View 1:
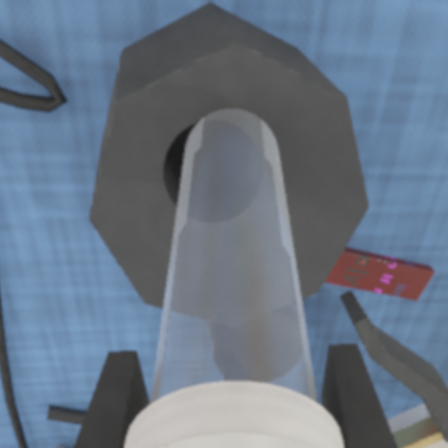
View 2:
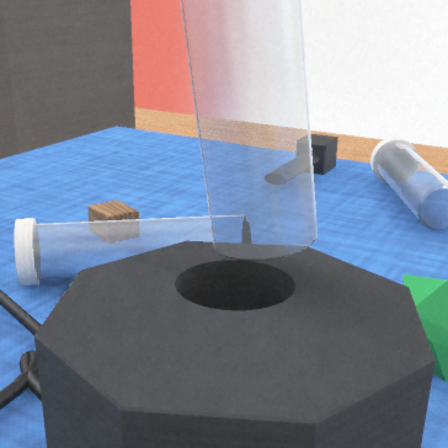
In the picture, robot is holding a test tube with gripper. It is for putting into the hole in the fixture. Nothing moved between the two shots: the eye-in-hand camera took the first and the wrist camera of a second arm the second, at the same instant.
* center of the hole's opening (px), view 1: (213, 174)
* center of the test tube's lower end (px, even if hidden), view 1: (231, 158)
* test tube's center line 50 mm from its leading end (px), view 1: (232, 271)
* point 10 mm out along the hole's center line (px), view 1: (217, 189)
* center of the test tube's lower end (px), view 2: (265, 242)
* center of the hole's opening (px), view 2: (235, 283)
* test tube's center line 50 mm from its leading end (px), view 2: (241, 12)
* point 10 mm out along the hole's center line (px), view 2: (236, 242)
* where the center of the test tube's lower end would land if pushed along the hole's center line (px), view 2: (264, 275)
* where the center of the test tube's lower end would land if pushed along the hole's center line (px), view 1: (227, 147)
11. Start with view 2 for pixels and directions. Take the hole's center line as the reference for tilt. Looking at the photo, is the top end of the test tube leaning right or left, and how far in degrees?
Left, 8°
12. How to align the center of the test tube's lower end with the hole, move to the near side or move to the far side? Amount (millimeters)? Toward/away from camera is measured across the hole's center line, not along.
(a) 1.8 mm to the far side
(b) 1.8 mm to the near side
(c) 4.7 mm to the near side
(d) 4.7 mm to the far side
c
